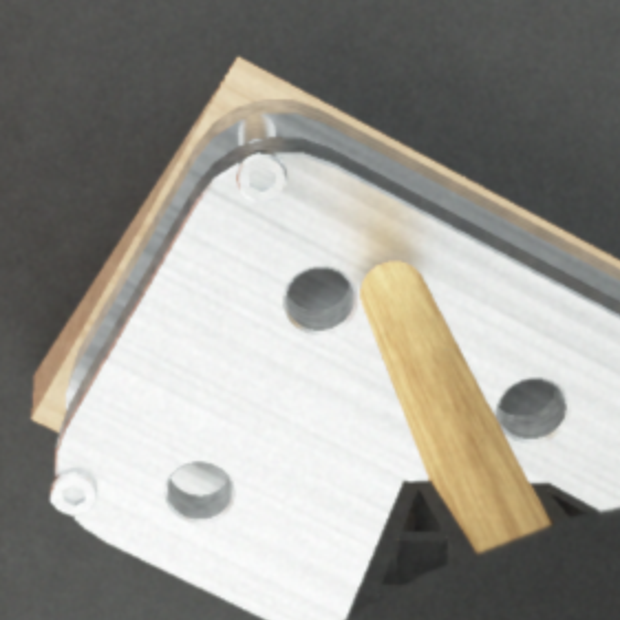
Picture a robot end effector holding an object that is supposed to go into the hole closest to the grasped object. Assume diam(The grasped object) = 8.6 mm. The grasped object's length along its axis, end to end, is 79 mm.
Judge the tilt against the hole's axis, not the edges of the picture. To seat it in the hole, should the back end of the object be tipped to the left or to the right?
left
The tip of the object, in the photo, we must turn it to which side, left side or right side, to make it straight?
right
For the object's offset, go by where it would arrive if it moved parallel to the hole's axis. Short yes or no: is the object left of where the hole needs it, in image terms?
No
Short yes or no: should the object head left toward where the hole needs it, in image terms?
Yes
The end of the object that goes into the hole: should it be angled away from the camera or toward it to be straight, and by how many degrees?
Toward the camera, 2.4°
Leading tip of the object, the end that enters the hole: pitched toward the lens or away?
Away
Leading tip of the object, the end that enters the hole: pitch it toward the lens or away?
Toward the lens
